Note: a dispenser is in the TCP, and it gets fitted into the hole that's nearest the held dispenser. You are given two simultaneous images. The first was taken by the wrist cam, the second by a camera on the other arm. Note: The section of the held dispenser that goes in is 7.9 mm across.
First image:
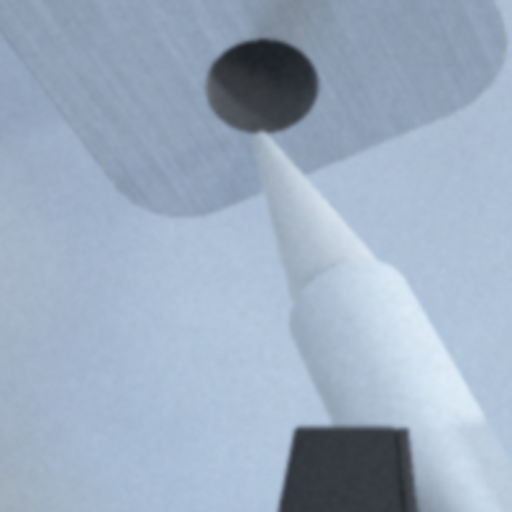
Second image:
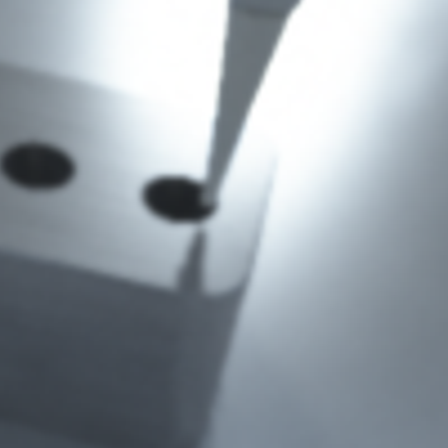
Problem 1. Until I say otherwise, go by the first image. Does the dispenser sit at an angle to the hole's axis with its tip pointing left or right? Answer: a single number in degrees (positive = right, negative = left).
-14

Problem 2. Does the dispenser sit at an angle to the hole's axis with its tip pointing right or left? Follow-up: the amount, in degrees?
14 deg left

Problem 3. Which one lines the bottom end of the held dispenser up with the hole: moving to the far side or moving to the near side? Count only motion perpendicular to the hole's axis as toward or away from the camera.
near side

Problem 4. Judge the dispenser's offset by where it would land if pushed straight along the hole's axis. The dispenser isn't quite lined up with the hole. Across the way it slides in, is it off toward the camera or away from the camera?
away

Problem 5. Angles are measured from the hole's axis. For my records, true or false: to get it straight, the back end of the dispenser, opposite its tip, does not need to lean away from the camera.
False

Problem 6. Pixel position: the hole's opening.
(262, 87)

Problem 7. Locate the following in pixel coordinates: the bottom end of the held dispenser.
(260, 140)

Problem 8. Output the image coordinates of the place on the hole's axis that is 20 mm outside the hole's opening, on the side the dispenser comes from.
(267, 244)

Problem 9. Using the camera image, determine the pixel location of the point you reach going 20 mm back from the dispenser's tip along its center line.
(328, 270)

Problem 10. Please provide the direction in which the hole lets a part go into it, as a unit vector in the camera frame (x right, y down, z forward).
[0.00, -0.76, 0.65]

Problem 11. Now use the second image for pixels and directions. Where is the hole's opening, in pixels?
(179, 199)

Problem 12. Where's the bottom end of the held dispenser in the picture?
(208, 203)

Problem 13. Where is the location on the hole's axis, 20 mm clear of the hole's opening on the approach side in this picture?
(211, 62)

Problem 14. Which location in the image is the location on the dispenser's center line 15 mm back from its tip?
(239, 86)

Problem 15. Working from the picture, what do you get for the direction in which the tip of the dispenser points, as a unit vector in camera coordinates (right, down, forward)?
[-0.13, 0.83, 0.54]

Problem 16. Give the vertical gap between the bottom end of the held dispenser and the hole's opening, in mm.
2

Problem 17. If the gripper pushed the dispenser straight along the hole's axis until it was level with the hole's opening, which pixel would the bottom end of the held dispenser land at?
(205, 215)

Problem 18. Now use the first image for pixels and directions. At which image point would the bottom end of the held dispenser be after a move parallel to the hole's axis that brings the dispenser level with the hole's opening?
(259, 126)
